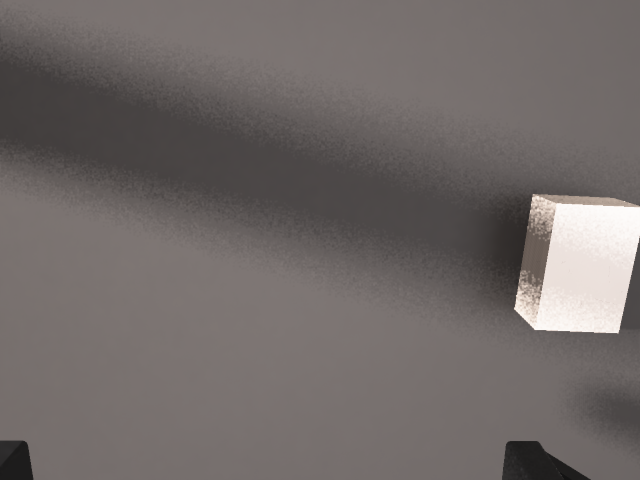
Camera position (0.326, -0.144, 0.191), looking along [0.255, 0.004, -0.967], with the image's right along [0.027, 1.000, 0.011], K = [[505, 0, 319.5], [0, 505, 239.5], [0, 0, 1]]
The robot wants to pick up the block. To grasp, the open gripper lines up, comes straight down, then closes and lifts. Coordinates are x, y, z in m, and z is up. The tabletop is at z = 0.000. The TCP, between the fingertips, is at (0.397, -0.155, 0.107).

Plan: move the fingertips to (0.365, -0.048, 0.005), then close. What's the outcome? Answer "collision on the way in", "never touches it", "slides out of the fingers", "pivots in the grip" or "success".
success

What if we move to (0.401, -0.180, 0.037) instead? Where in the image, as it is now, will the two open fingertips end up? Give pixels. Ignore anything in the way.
(72, 342) and (349, 343)
